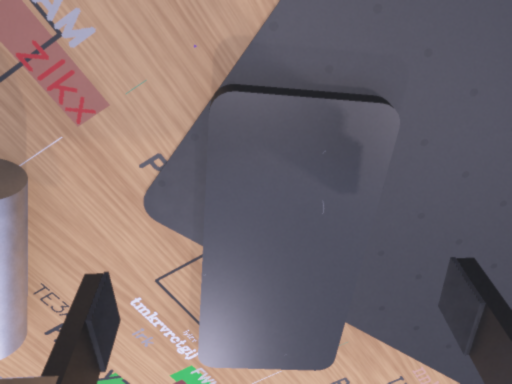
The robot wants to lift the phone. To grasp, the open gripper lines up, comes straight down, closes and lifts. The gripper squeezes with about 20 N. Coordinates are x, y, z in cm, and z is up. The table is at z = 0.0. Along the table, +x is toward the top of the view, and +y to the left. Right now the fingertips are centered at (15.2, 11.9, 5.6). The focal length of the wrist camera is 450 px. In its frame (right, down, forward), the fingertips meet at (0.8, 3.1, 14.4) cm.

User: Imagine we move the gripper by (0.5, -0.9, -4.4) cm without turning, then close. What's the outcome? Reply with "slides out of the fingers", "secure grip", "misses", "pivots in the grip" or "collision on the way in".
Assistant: misses
